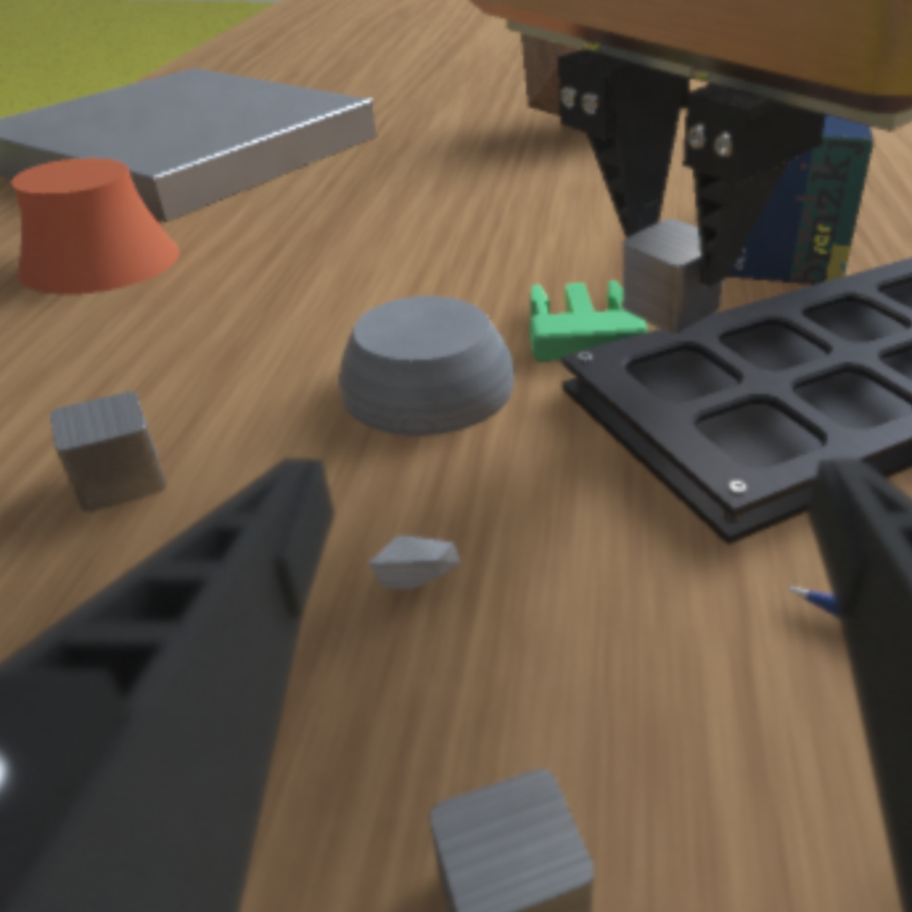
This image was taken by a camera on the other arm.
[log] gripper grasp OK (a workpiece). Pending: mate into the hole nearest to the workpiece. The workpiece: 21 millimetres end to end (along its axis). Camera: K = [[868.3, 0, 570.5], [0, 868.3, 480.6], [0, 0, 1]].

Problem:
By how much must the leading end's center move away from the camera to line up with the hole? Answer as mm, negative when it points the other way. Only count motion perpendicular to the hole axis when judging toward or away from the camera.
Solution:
4.7
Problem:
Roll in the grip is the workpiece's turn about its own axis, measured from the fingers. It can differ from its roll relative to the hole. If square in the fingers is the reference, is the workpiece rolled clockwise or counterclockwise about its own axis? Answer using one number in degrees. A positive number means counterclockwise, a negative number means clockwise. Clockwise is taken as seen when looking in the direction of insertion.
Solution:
0
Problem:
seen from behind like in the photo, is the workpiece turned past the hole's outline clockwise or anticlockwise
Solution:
anticlockwise
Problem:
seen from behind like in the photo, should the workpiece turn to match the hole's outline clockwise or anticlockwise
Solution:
clockwise
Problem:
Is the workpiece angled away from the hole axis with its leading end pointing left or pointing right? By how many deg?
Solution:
right, 2°
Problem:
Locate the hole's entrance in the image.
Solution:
(681, 370)
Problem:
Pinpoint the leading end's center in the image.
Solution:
(670, 307)
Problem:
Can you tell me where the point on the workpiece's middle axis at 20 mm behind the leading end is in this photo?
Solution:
(674, 244)
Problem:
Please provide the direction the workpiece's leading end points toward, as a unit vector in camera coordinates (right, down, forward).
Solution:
[0.03, 0.75, 0.66]
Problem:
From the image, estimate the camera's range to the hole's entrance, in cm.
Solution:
28.0 cm
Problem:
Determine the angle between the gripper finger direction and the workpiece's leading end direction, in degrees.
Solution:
0°
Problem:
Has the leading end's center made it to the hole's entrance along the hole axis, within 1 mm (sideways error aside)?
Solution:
no
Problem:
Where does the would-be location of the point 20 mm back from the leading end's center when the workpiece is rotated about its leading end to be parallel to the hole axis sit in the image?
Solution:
(676, 243)
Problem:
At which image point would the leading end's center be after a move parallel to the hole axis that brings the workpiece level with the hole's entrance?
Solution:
(664, 376)
